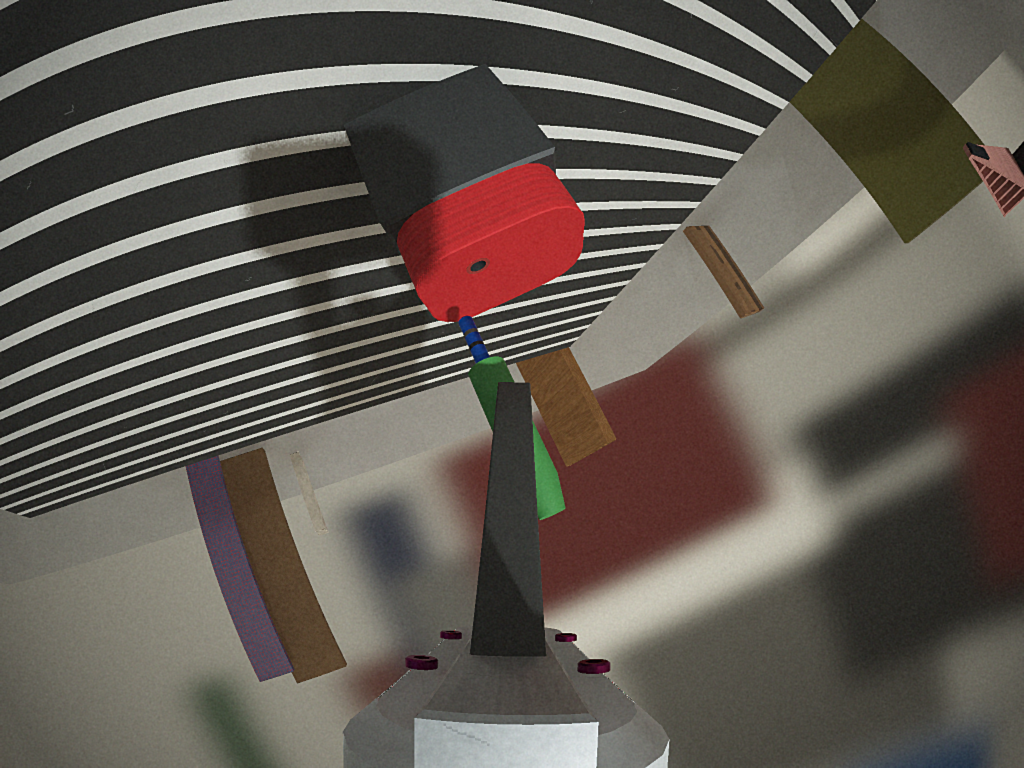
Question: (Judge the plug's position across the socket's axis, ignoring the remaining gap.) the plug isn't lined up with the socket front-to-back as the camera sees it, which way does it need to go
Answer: forward, toward the camera

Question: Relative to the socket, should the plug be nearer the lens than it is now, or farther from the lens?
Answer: Nearer

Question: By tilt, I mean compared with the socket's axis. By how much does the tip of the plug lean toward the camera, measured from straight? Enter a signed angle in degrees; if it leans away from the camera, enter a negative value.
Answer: -8.4°

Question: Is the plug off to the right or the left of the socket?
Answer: It's off to the left.

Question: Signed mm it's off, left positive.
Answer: 8.2 mm

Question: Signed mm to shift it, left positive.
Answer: -8.2 mm
